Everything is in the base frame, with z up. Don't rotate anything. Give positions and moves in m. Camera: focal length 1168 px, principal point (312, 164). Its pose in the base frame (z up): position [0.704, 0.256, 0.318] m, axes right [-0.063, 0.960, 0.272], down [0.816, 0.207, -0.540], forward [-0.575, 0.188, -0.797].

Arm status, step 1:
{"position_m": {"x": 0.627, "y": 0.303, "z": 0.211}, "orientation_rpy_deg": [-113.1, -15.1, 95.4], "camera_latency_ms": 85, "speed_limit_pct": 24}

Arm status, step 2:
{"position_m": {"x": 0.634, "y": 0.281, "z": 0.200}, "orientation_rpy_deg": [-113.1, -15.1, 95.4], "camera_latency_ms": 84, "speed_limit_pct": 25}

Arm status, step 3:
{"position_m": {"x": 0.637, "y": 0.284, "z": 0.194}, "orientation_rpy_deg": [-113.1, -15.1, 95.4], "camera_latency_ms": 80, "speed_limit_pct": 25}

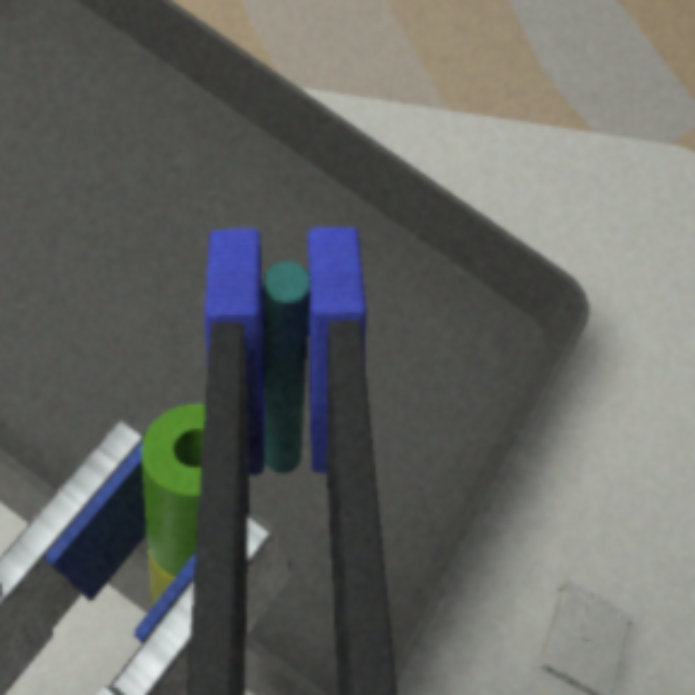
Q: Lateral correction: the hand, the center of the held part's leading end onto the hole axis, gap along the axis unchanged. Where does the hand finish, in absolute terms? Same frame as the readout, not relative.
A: {"x": 0.635, "y": 0.272, "z": 0.190}

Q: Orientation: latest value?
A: [-113.1, -15.1, 95.4]

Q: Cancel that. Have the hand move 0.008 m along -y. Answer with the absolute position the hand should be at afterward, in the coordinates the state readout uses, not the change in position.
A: {"x": 0.637, "y": 0.276, "z": 0.194}
